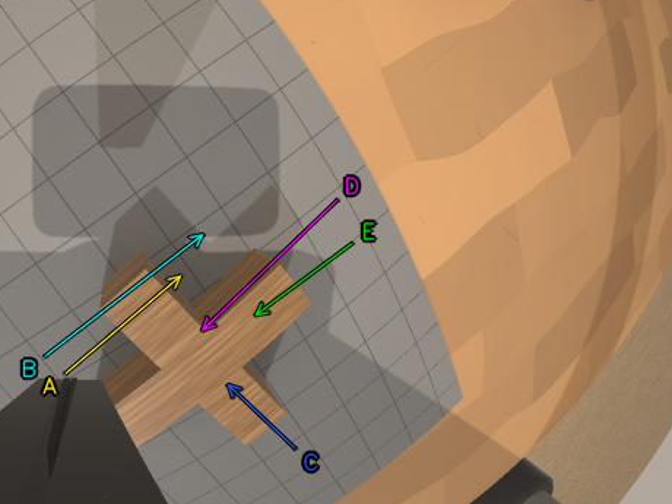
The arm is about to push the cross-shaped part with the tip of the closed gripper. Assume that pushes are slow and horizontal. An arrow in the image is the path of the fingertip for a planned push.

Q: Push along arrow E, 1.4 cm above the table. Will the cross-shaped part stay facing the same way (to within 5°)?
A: Yes
